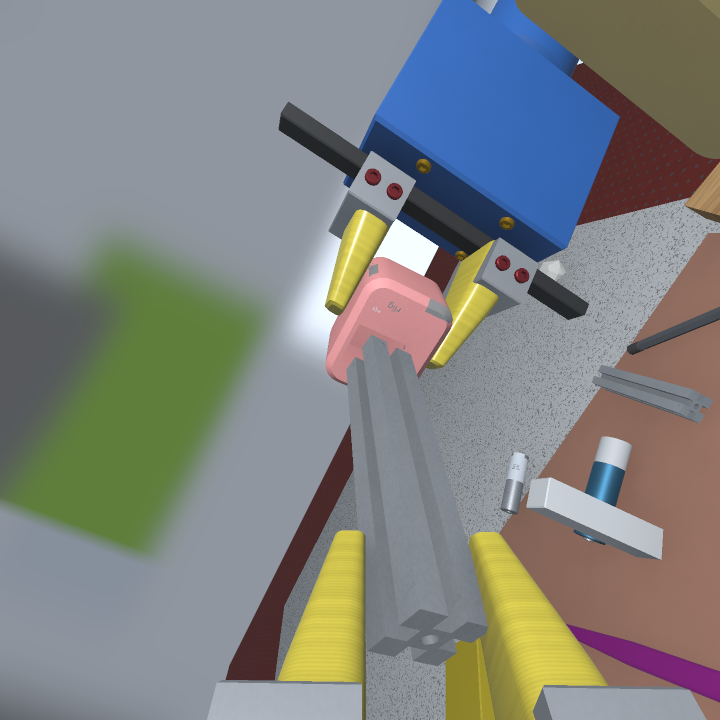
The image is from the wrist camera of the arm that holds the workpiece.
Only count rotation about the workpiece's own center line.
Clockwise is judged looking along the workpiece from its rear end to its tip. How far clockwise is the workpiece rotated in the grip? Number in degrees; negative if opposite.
32
